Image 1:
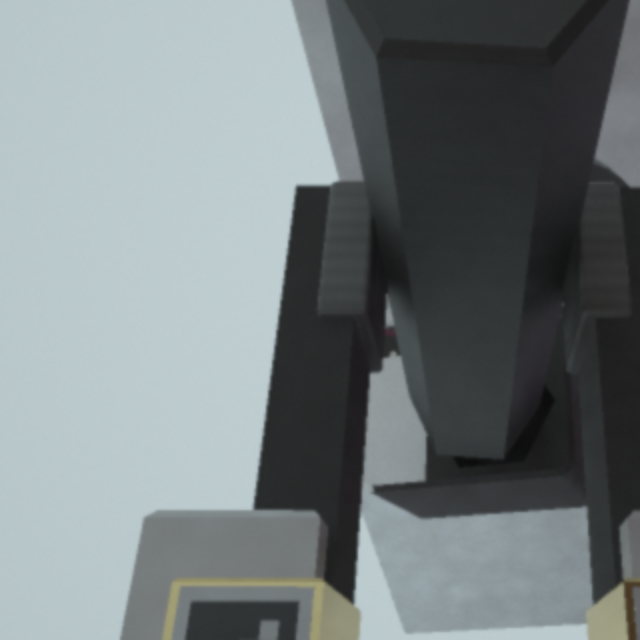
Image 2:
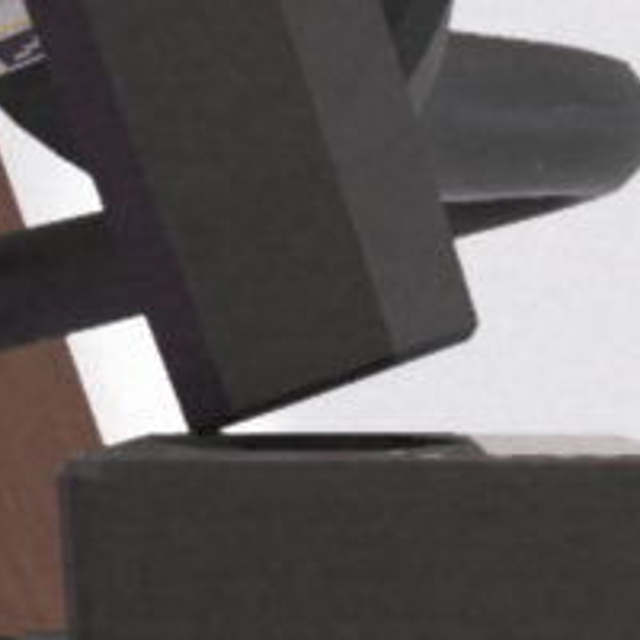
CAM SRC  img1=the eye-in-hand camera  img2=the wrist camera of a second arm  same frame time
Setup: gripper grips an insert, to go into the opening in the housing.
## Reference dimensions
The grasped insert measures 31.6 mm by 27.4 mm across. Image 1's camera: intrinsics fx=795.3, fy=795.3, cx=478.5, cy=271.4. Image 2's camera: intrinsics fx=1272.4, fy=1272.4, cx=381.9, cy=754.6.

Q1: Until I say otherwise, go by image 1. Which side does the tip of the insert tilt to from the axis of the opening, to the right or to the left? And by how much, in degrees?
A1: 20° left

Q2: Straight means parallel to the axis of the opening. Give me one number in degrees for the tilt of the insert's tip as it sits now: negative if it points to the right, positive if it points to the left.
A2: +20°

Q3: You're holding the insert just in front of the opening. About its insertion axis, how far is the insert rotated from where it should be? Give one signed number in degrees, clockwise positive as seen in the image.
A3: +4°

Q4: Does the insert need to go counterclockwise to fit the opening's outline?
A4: Yes

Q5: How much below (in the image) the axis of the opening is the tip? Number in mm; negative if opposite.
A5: 0.1
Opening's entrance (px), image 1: (490, 407)
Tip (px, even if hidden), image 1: (474, 402)
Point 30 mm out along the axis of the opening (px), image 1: (446, 363)
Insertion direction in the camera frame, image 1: [0.33, 0.46, 0.83]
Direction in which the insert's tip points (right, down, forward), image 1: [-0.01, 0.48, 0.88]
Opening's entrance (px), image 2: (309, 441)
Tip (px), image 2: (334, 390)
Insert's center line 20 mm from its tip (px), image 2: (264, 187)
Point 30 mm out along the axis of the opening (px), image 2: (305, 116)
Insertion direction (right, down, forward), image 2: [-0.01, 0.95, 0.30]
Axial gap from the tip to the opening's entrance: 5.0 mm
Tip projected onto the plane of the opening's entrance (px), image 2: (334, 441)
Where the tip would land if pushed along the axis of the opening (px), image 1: (480, 409)
